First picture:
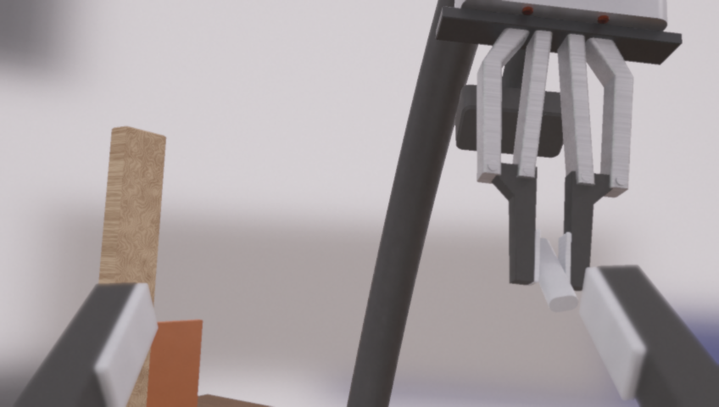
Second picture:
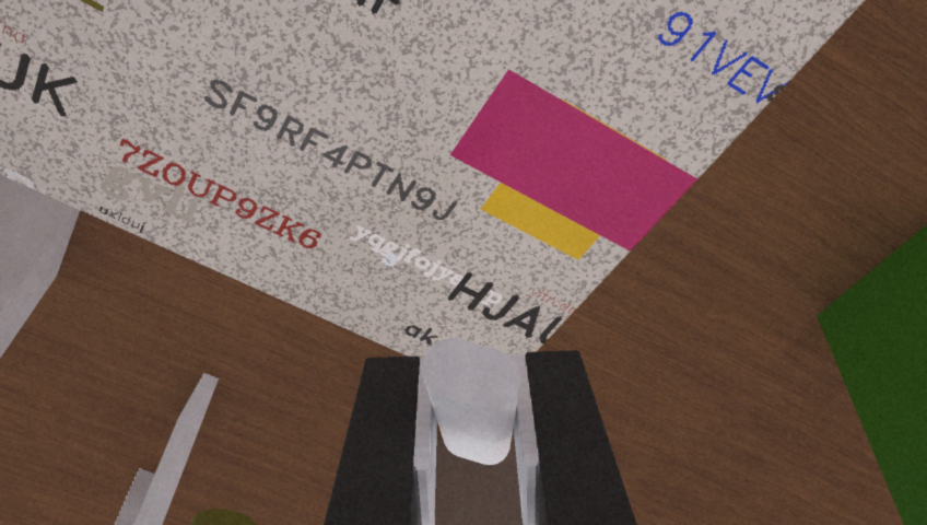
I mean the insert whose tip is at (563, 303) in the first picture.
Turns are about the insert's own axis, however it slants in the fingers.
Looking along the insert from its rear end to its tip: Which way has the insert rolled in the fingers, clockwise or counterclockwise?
clockwise

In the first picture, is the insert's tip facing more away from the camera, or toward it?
toward

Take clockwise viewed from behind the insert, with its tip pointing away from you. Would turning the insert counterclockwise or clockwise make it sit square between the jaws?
counterclockwise
